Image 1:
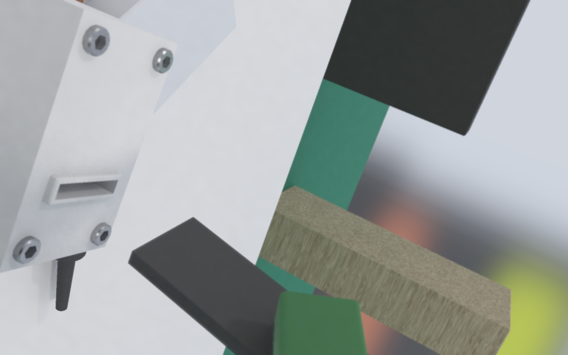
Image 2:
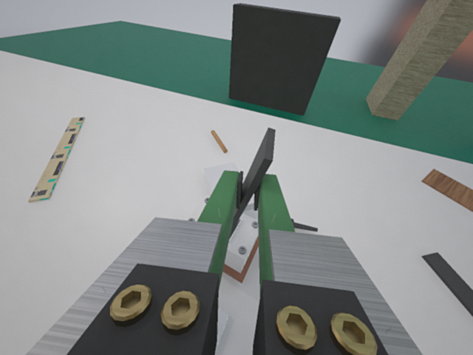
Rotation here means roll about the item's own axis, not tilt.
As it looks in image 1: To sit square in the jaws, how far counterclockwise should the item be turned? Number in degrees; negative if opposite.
4
